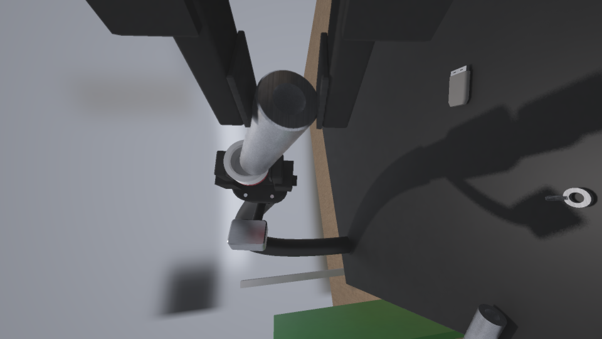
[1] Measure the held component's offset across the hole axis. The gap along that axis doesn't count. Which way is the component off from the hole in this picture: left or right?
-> right

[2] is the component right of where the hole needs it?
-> yes

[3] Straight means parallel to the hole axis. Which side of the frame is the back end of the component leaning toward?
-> Right

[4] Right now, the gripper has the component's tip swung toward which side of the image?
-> Left

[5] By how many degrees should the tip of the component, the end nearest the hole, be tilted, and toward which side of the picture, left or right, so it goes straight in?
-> 15° to the right
